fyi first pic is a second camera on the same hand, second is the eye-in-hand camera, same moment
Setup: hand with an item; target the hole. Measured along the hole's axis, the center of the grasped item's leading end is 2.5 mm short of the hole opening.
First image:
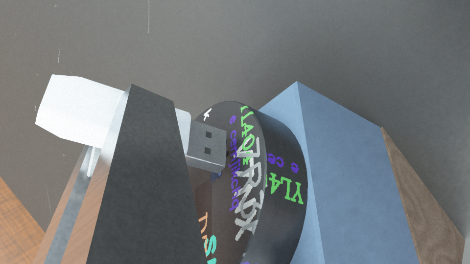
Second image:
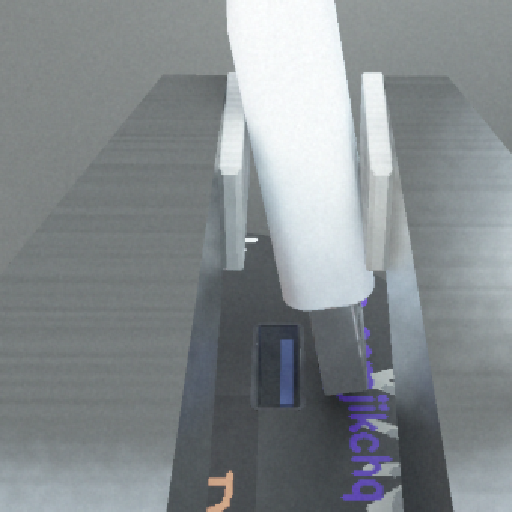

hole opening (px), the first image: (216, 161)
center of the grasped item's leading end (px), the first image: (223, 152)
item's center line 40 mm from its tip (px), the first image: (76, 108)
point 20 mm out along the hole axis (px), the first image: (156, 140)
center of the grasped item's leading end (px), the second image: (345, 355)
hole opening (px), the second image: (278, 364)
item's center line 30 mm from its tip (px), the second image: (300, 109)
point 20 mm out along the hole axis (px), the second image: (277, 214)
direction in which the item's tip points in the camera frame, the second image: [0.16, 0.86, 0.48]
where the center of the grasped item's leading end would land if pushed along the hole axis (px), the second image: (344, 372)
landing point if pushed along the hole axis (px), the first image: (230, 154)

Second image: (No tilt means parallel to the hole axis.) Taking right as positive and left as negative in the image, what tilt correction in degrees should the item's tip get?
-9.4°

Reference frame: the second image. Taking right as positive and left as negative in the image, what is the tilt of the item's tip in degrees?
9.4°

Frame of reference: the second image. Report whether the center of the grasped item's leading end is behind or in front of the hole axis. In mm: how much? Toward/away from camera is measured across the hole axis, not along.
in front, 1.0 mm

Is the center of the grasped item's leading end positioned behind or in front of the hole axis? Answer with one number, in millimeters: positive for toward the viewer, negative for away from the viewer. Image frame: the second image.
1.0

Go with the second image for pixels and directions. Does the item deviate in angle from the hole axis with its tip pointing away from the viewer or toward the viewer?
toward

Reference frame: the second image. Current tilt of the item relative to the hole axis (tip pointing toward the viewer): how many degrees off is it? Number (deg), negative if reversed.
2.3

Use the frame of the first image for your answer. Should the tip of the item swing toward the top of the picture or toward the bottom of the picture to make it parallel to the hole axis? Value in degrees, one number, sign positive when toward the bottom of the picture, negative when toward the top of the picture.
3.5

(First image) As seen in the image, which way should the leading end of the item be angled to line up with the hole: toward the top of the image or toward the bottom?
bottom
